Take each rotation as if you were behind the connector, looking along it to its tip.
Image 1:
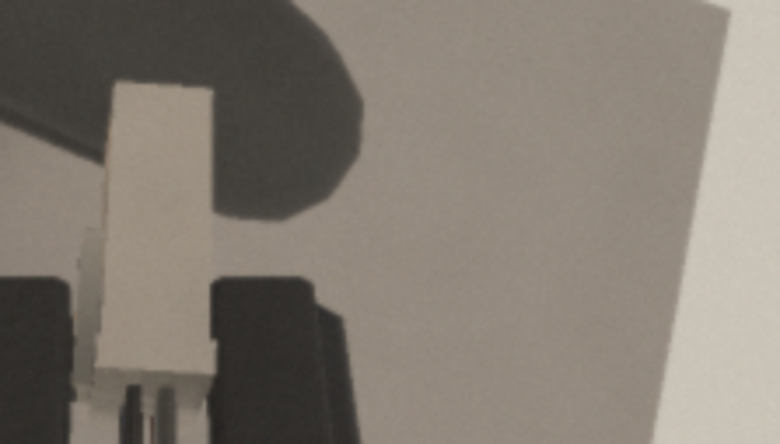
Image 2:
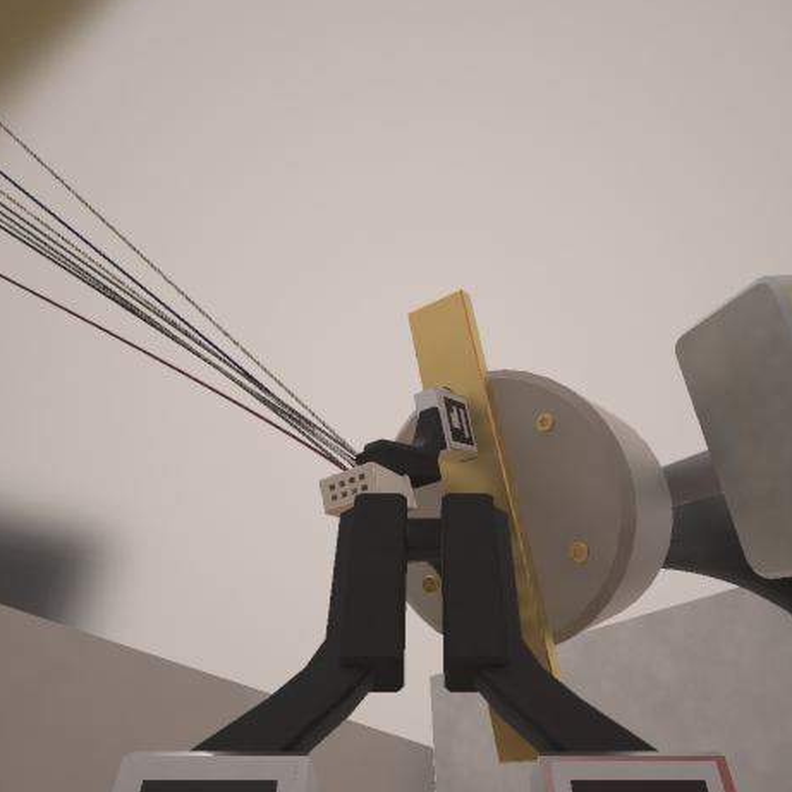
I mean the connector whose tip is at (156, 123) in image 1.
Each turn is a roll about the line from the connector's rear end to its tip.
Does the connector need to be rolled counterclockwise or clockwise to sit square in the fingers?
counterclockwise
